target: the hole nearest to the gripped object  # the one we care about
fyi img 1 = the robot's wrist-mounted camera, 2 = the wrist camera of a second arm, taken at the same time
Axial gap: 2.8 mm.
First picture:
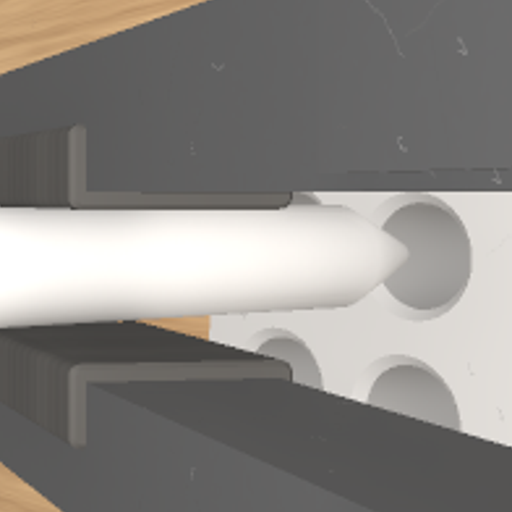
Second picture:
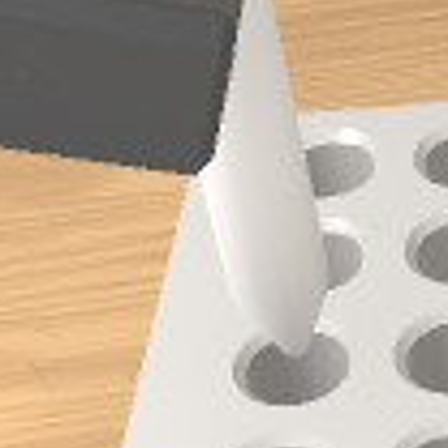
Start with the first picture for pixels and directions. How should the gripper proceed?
It's lined up and straight, so guide it straight in.
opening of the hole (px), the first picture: (413, 256)
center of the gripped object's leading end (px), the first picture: (397, 254)
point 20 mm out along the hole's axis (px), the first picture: (317, 259)
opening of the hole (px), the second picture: (296, 360)
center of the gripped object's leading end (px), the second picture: (295, 348)
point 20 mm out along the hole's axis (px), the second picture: (272, 261)
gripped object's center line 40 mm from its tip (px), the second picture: (246, 138)
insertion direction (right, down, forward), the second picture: [0.05, 0.81, 0.58]
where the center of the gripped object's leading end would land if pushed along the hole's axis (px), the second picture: (298, 362)
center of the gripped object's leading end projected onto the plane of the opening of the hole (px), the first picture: (410, 253)

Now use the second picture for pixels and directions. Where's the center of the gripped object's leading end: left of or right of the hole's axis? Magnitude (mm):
right, 0.3 mm
